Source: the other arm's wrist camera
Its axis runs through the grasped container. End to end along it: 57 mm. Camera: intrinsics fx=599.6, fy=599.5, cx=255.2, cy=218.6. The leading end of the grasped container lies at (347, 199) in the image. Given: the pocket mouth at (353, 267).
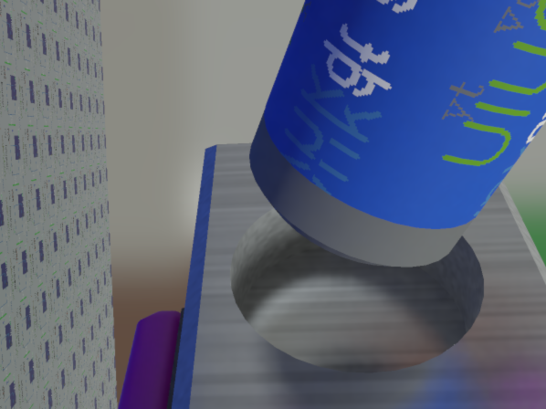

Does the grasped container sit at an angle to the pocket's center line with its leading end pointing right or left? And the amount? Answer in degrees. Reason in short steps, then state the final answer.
Leading end at (347, 199)
20 mm back along its center line: (442, 21)
If it were straight, that would be at (358, 12)
The difference has a component of 86.5 px right
At about 12.27 px/mm, that's 86.5 / 12.27 = 7.0 mm
Its tail end leans asin(7.0 / 20) = 20° that way, so its leading end points left
Answer: left, 20 degrees

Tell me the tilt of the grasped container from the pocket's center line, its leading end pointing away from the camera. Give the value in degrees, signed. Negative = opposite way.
-5

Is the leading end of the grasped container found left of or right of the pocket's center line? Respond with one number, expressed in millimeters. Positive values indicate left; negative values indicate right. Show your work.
Leading end at (347, 199), pocket at (353, 267)
Gap along the axis ≈ 10.2 mm
Pushed straight in, it lands at (343, 267)
Its miss has a component of 10.0 px left
Scale that way ≈ 8.75 px/mm
Offset = 10.0 / 8.75 = 1.1 mm
Answer: 1.1

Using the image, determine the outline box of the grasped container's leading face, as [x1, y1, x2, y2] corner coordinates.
[262, 145, 429, 265]

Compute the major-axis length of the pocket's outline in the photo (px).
254 px

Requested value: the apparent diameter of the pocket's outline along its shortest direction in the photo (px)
181 px

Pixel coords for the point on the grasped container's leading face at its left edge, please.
(263, 168)

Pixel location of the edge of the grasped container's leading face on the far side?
(348, 153)

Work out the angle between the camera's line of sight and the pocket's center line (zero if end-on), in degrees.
44 degrees

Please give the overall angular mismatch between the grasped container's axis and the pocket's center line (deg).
21 degrees
